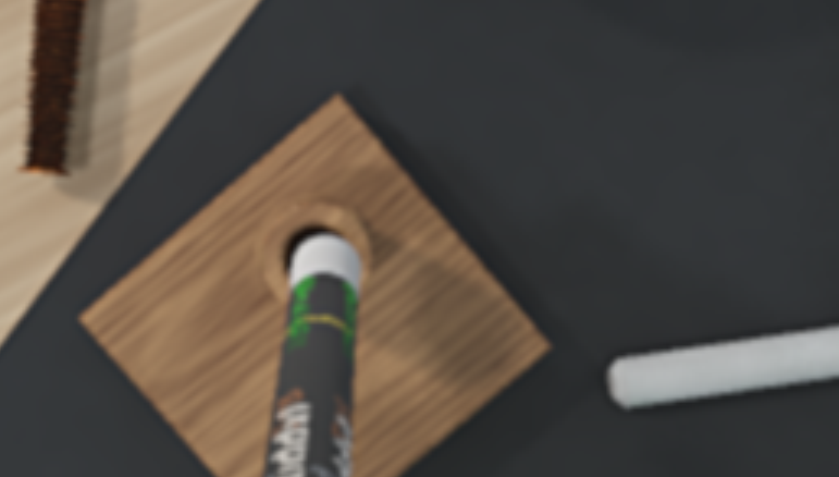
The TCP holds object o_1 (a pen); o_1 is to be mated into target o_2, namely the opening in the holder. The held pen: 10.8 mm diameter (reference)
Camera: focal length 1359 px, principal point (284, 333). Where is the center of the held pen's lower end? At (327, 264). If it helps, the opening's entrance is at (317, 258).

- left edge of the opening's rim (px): (283, 258)
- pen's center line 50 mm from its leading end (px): (310, 431)
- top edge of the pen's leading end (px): (326, 239)
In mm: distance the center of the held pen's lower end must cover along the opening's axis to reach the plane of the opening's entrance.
Hard to tell from nearly end-on: about 23 to 49 mm. A look from the side would help.
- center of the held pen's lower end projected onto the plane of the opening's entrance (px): (322, 257)
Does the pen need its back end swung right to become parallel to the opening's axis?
yes
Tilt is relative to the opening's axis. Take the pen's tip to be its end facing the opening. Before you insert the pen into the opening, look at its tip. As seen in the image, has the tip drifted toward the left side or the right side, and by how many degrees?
The right side, 4 degrees
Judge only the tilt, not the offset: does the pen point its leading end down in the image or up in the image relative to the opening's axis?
up
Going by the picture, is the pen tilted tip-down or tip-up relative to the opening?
tip-up
